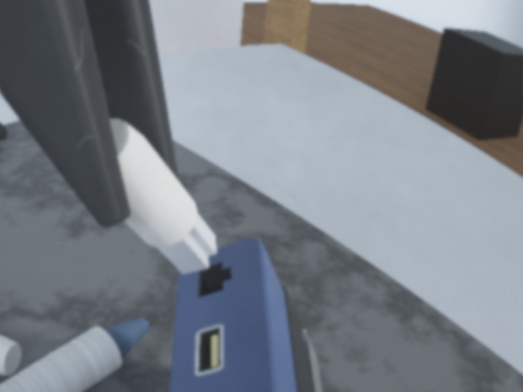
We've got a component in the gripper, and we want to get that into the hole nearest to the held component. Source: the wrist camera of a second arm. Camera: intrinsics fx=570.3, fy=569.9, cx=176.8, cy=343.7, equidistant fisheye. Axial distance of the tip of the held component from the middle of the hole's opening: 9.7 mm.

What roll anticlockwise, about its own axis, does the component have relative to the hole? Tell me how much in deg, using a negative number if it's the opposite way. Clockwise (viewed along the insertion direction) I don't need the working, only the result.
-6
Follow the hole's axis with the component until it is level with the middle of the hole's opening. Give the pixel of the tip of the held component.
(210, 279)
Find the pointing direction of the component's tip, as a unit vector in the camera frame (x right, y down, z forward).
[0.41, 0.31, 0.85]
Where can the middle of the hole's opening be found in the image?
(210, 279)
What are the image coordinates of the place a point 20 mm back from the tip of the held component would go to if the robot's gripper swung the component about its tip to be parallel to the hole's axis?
(159, 184)
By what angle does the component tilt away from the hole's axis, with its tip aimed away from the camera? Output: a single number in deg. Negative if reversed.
+23
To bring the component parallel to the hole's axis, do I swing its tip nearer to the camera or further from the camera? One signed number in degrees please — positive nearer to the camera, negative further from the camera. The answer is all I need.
+23
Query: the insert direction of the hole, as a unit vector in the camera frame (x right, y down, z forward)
[0.42, 0.66, 0.62]
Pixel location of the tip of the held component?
(194, 250)
